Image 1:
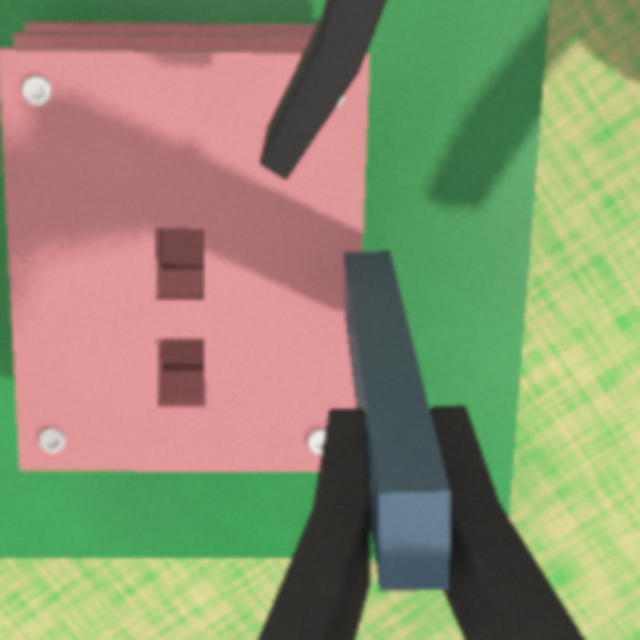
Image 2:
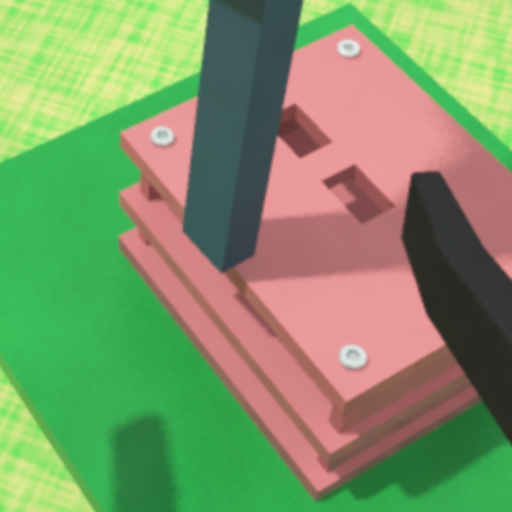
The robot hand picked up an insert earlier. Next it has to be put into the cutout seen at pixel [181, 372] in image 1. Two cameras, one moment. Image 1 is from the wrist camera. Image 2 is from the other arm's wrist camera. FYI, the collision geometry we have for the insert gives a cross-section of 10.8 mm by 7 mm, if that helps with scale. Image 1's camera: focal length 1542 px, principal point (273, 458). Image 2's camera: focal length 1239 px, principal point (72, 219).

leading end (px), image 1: (367, 285)
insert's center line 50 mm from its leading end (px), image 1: (388, 402)
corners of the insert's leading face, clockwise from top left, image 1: (344, 251), (390, 250), (390, 319), (345, 320)
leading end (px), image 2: (217, 243)
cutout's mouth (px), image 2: (297, 130)
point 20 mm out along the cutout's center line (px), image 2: (312, 51)
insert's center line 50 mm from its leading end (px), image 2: (252, 16)
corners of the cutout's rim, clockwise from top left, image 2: (262, 119), (295, 103), (333, 142), (299, 158)
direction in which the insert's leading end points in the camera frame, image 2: [0.00, 0.63, 0.78]
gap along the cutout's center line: 2.9 mm
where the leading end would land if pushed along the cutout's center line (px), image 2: (216, 253)
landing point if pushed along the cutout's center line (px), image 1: (365, 280)
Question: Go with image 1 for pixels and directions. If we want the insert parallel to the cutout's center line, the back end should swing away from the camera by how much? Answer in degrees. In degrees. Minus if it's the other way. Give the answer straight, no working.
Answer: 0
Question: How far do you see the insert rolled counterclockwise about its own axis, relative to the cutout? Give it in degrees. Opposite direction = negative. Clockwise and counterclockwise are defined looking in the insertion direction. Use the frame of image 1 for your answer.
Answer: 3
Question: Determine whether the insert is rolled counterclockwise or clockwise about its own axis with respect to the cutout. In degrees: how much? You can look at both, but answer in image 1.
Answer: counterclockwise, 3°
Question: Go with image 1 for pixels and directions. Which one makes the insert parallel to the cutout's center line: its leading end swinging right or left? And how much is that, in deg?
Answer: left, 2°
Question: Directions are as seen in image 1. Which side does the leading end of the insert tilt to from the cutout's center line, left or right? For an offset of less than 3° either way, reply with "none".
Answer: none
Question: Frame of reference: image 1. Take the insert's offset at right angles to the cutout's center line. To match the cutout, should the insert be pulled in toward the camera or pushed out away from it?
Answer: Pushed out
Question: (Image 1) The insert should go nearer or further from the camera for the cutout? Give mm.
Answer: Further, 12.5 mm.
